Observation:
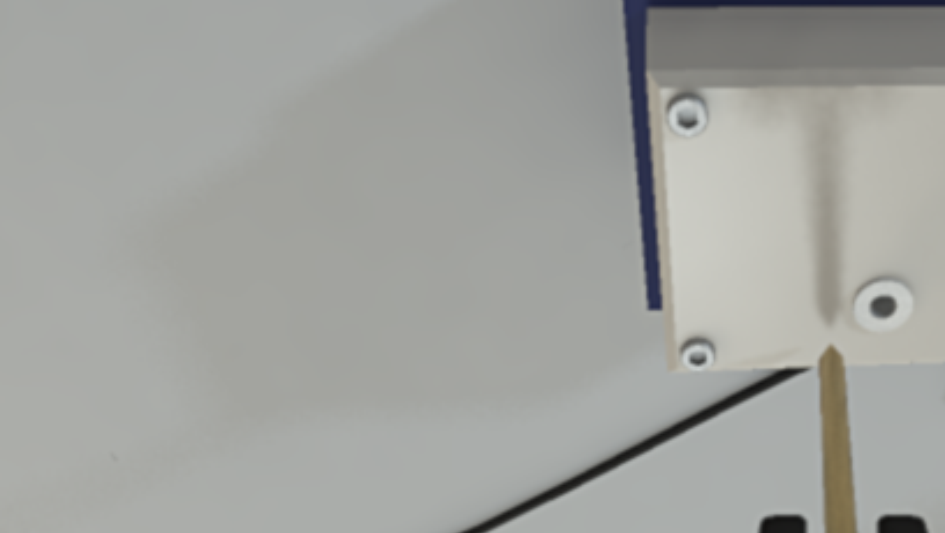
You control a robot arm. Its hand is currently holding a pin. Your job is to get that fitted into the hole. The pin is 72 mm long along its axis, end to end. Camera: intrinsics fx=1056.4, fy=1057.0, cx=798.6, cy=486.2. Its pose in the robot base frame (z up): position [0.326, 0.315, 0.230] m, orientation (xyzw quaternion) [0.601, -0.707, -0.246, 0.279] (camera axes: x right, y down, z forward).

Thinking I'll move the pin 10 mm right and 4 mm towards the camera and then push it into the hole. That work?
No. Swing the pin's tail end 3° right and 12° away from the camera, pivoting on its tip. Then make that move, and guide it straight in.
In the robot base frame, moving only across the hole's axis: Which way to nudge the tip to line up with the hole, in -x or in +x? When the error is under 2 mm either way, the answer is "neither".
+x
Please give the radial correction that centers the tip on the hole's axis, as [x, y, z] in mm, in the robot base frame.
[4.8, -9.7, 0.0]
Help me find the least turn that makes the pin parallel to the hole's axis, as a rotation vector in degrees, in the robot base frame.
[4, -11, 0]
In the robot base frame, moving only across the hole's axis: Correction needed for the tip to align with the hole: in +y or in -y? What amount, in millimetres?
10 mm -y
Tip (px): (830, 345)
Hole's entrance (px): (883, 307)
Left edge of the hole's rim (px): (869, 310)
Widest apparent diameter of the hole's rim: 28 px
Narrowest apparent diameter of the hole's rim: 23 px
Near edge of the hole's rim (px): (880, 295)
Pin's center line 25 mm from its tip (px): (834, 416)
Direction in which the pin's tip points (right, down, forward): [0.00, -0.54, 0.84]
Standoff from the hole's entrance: 2 mm
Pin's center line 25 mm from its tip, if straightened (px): (850, 441)
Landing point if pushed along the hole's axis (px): (829, 339)
